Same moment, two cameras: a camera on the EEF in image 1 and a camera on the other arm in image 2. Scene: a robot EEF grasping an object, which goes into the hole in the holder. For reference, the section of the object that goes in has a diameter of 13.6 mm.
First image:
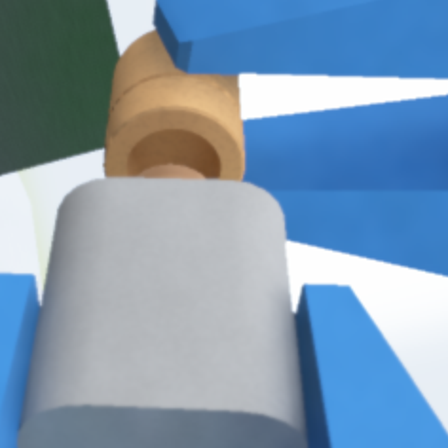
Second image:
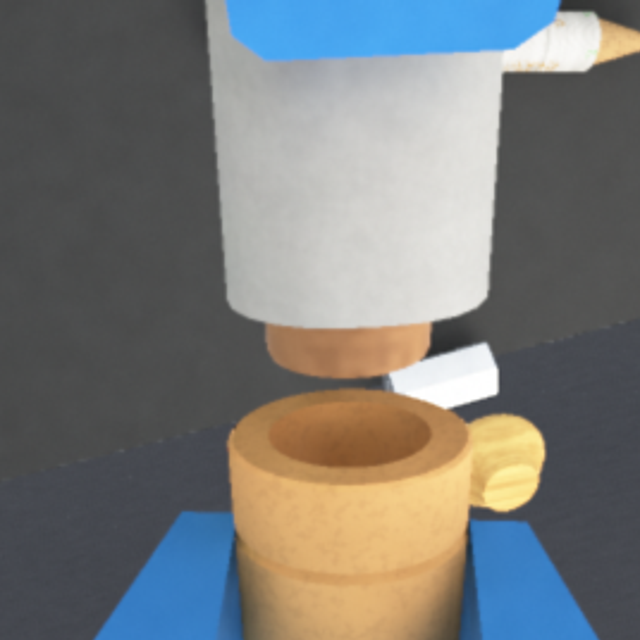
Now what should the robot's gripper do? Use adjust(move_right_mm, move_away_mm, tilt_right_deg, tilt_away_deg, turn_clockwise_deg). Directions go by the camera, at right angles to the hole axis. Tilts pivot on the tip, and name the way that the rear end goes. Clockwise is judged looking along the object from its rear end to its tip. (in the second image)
adjust(0.1, -0.3, 0, 0, 0)
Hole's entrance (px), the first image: [173, 169]
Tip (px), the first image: [170, 200]
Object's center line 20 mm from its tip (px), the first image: [166, 302]
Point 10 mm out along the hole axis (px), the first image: [171, 212]
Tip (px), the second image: [348, 350]
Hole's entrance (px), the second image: [349, 432]
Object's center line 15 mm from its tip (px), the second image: [346, 160]
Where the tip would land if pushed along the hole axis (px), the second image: [348, 431]
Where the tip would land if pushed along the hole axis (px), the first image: [171, 169]
